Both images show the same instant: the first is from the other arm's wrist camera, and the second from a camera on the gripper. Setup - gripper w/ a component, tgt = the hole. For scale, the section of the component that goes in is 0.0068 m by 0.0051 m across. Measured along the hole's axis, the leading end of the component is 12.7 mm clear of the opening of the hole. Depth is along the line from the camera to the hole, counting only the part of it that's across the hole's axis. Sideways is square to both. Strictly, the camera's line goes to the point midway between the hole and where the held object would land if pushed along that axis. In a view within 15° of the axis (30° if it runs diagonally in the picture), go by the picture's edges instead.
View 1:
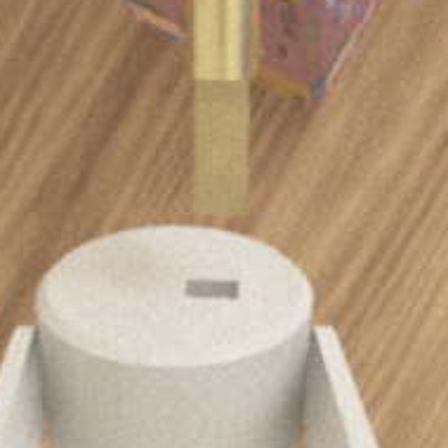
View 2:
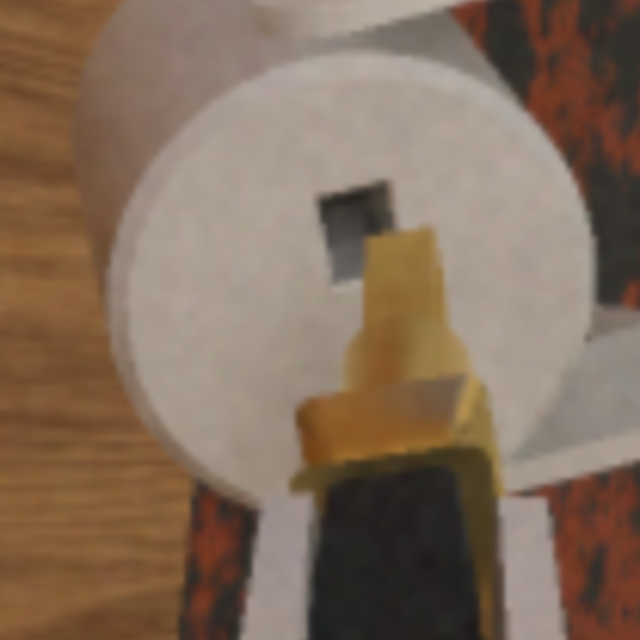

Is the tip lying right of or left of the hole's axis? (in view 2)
right
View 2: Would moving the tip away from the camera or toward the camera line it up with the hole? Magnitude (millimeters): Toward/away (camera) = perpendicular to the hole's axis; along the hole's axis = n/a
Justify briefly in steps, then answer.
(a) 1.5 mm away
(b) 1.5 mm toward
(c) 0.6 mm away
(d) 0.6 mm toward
View 2: tip at [408, 272], hole at [361, 235]
View 1: tip at [220, 210], hole at [211, 287]
Let g be the gap along the axis, d the offset away from view 2's camera, and s the offset to the right in view 2
s ≈ 1.9 mm
In view 2 it looks 4.0 mm out along the axis: 0.36 g + 0.93 d - 0.01 s = 4.0
In view 1 it looks 10.2 mm out along the axis: 0.87 g - 0.11 d - 0.47 s = 10.2
Solving: g = 12.7 mm, d = -0.6 mm
Answer: c
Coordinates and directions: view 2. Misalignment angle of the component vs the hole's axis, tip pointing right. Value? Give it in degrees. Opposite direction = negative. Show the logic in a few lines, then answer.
Tip at [408, 272]
50 mm back along its center line: [403, 618]
If it were straight, that would be at [568, 572]
The difference has a component of 167.0 px left
At about 17.63 px/mm, that's 167.0 / 17.63 = 9.5 mm
Its rear end leans asin(9.5 / 50) = 11° that way, so its tip points right
Answer: 11
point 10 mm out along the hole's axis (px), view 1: [212, 223]
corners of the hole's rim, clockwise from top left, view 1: [186, 276], [238, 278], [237, 297], [184, 296]
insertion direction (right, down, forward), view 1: [0.00, 0.86, 0.50]
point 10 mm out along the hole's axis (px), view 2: [383, 279]
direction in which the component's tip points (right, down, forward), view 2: [-0.01, -0.45, 0.89]
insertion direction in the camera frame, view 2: [-0.20, -0.39, 0.90]
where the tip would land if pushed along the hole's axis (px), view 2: [378, 217]
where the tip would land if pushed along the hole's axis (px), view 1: [219, 293]
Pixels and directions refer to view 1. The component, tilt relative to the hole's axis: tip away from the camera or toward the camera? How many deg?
toward, 11°
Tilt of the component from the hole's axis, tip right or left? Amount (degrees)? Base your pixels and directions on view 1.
right, 1°
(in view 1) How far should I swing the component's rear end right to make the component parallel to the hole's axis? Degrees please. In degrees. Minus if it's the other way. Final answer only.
1
